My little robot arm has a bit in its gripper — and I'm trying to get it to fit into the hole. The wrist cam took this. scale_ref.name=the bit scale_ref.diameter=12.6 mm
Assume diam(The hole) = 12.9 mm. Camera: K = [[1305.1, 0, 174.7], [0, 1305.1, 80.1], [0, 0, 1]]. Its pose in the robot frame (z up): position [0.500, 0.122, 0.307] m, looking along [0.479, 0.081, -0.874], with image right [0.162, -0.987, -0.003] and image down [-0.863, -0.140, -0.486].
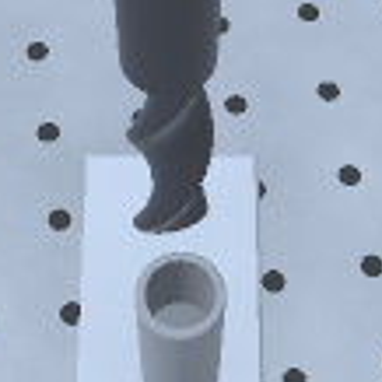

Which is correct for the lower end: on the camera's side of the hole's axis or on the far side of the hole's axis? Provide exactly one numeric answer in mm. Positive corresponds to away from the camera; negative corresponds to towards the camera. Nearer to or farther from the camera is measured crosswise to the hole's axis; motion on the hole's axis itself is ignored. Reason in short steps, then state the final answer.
Lower end at (170, 216), hole at (180, 294)
Gap along the axis ≈ 29.2 mm
Pushed straight in, it lands at (171, 280)
Its miss has a component of 14.0 px away from the camera
Scale that way ≈ 5.29 px/mm
Offset = 14.0 / 5.29 = 2.6 mm
Answer: 2.6

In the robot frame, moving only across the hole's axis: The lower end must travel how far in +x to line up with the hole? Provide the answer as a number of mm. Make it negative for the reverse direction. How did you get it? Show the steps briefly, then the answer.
Move right ≈ 1.6 mm, along [0.17, -0.99, 0.00]
Move away from the camera ≈ -2.7 mm, along [0.99, 0.17, 0.00]
x: 1.6 × 0.17 + -2.7 × 0.99 = -2.4 mm
Answer: -2.4

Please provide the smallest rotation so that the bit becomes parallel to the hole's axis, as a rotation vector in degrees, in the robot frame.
[0, 0, 0]

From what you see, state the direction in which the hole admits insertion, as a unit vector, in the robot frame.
[0.00, 0.00, -1.00]

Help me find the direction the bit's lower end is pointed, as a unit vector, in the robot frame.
[0.00, 0.00, -1.00]
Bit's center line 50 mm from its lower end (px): (168, 60)
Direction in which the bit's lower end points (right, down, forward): [0.00, 0.49, 0.87]
